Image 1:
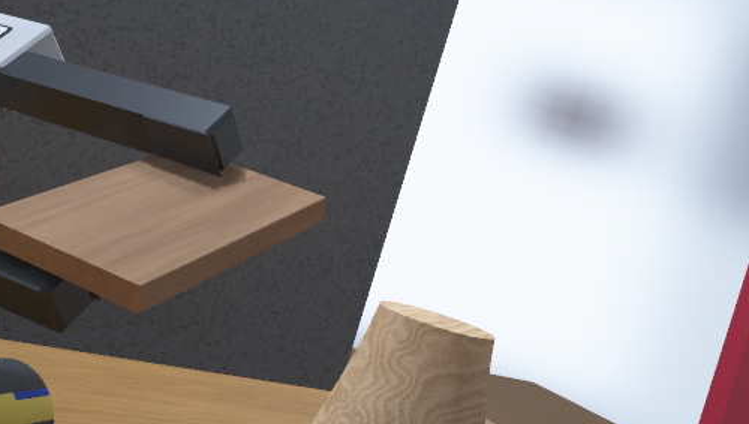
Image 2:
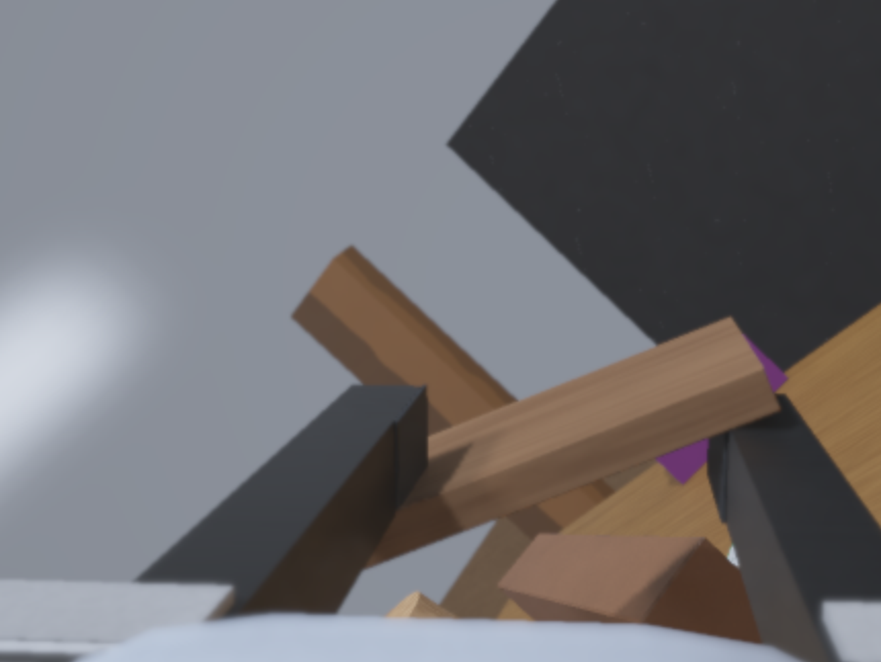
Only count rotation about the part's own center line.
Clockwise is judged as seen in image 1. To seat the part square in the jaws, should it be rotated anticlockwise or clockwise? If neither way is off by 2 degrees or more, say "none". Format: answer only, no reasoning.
Anticlockwise
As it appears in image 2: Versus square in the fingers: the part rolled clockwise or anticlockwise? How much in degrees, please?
Anticlockwise, 23.4 degrees
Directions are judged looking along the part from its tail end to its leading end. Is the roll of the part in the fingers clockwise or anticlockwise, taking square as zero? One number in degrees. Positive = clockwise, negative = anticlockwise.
-23.4
